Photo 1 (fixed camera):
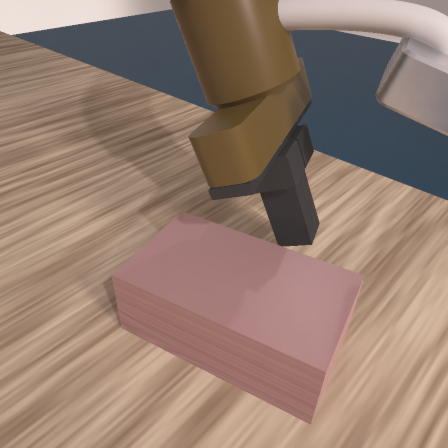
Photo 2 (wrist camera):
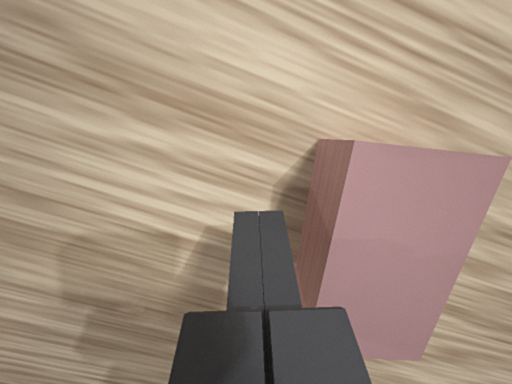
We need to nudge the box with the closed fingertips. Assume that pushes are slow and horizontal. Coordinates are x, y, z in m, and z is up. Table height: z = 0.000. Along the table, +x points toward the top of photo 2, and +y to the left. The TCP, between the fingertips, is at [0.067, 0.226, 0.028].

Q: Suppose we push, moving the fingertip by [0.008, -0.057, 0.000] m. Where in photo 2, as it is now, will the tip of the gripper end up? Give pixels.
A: [369, 210]

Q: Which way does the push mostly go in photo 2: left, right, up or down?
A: right

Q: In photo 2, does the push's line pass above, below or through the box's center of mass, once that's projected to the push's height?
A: Above it

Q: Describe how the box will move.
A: It slides, and turns clockwise by about 15° (seen from above).
